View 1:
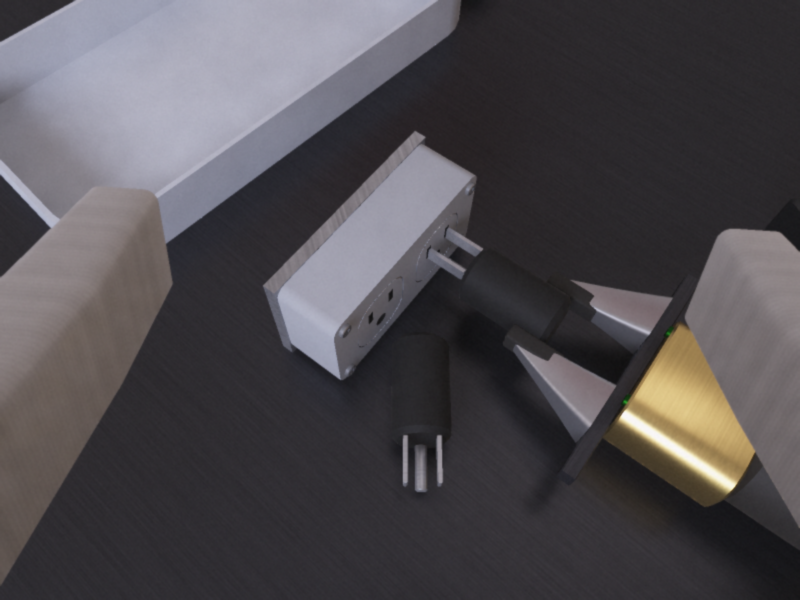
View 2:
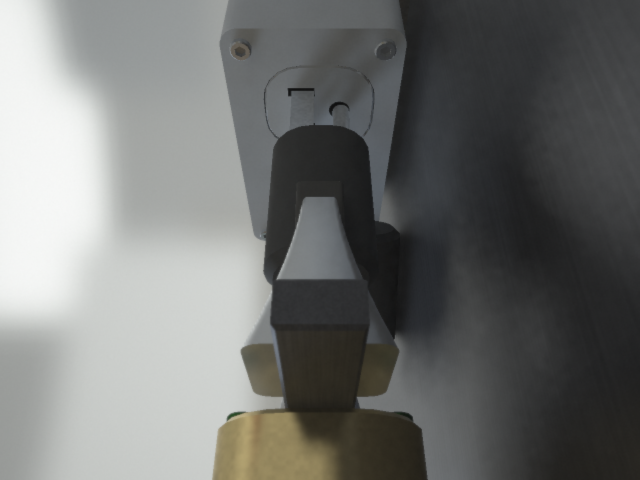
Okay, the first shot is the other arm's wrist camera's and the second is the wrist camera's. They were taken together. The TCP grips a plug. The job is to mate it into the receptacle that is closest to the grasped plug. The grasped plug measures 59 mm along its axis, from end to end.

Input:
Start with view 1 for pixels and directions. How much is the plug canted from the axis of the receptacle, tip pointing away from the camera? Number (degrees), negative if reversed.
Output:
0
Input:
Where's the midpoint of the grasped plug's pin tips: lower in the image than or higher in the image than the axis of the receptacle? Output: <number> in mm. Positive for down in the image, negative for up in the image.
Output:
0.2
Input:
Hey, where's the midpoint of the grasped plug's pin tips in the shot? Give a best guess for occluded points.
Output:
(437,249)
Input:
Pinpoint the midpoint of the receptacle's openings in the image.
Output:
(436,248)
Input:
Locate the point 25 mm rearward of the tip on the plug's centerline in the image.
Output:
(486,280)
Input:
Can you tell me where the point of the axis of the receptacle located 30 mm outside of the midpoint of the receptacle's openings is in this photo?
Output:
(496,286)
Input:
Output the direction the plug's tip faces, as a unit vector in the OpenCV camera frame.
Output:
[-0.80, -0.54, 0.27]
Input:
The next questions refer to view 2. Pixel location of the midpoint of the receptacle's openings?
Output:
(319,110)
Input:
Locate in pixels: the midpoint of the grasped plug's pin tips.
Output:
(320,110)
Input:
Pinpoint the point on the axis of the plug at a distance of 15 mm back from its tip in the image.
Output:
(320,145)
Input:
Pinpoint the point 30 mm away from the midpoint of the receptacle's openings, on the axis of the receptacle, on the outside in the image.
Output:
(319,185)
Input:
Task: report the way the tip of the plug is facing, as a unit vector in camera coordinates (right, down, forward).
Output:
[0.00, -0.81, 0.58]
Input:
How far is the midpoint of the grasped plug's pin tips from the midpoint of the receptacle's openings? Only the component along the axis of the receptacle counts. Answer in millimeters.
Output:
0.1 mm
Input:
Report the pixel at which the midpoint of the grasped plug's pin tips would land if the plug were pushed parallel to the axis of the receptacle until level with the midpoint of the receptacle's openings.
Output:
(320,110)
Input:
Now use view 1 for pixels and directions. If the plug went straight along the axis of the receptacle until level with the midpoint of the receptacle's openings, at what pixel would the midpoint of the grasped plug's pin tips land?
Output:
(436,248)
